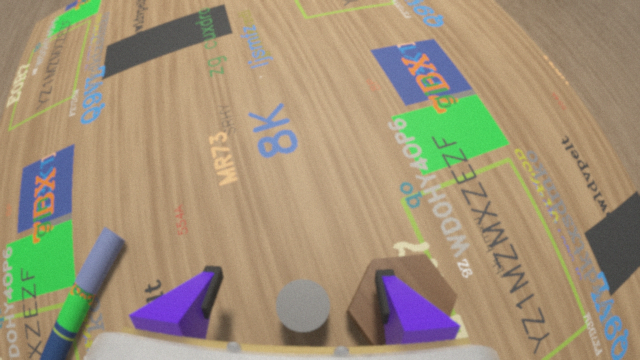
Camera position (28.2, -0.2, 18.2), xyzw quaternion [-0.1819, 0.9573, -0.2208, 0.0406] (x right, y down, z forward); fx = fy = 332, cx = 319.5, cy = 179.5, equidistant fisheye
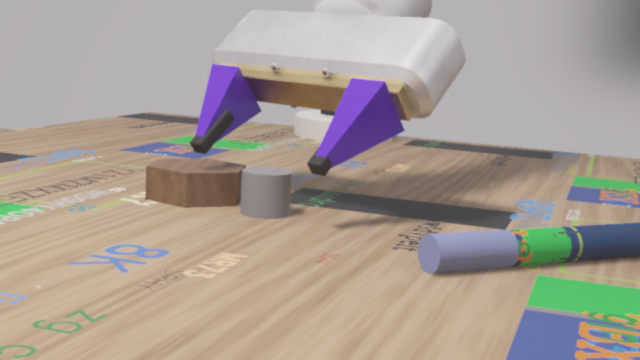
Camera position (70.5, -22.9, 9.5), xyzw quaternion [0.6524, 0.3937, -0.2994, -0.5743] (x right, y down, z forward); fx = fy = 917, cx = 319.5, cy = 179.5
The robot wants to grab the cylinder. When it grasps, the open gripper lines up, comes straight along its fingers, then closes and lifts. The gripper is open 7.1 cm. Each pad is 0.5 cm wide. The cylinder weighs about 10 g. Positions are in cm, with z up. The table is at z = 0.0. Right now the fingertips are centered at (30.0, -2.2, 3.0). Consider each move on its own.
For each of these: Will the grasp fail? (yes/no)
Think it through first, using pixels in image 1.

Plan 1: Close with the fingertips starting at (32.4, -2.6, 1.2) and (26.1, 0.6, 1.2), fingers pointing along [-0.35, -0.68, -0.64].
Open fingertips: (261, 256) and (352, 359)
Their height above the table: 1.2 cm
Way in: clear.
The fingers overlap it by 1.7 cm from their tips.
Width at the pads: 2.5 cm
Once gripped, the pads press on it head-on.
Weight: about 10 g
Center of mass: (303, 307)
The pads can hold that.
Answer: no

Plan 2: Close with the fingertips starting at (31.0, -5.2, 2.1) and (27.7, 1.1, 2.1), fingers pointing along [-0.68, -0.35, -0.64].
Open fingertips: (303, 218) and (317, 358)
Their height above the table: 2.1 cm
Way in: clear.
The fingers overlap it by 0.5 cm from their tips.
Width at the pads: 2.5 cm
Once gripped, the pads press on it head-on.
Weight: about 10 g
Center of mass: (303, 307)
The pads can hold that.
Answer: no
